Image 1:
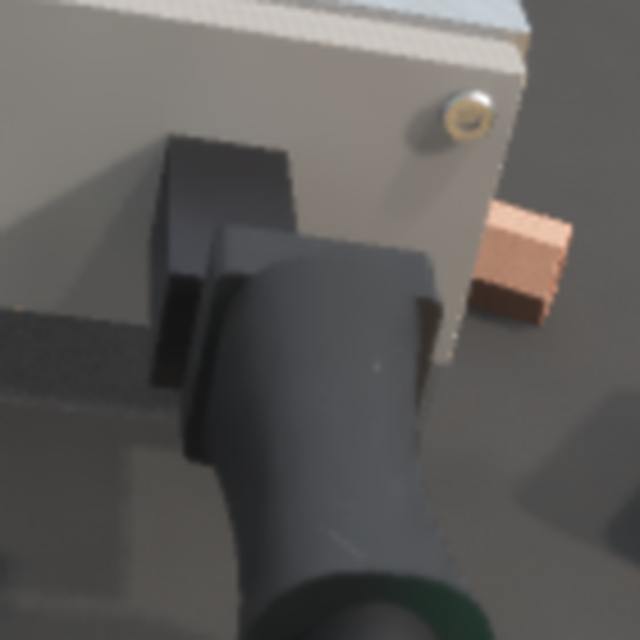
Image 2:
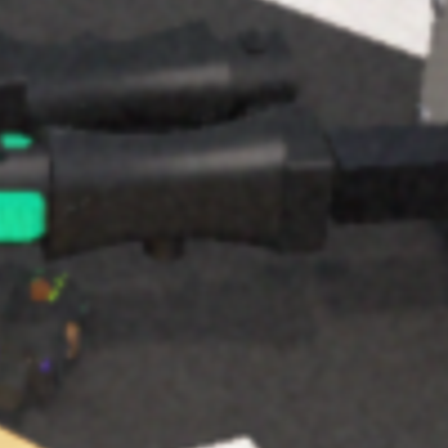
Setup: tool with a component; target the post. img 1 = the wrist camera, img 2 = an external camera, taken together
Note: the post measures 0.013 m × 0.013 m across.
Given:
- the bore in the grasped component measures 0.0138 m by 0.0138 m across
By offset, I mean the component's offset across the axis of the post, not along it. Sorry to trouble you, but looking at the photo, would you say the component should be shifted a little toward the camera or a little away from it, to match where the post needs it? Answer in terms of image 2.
away
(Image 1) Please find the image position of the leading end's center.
(304, 331)
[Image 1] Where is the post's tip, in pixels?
(226, 338)
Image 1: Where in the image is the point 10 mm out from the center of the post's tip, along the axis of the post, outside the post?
(229, 396)
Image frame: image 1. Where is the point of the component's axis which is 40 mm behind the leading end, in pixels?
(340, 610)
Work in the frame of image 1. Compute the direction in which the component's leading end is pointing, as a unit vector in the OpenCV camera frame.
[-0.12, -0.48, 0.87]
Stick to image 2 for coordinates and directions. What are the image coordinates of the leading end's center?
(317, 177)
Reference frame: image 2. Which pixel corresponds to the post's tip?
(330, 177)
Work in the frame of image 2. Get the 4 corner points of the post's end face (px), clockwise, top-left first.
(325, 129), (342, 168), (335, 225), (319, 186)
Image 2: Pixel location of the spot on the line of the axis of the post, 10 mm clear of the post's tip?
(278, 180)
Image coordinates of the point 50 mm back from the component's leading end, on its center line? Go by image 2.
(51, 193)
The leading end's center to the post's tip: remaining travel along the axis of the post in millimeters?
4.5 mm
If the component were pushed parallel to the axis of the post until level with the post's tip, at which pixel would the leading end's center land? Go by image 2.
(340, 176)
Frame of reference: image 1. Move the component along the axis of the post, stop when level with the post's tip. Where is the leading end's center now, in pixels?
(301, 306)
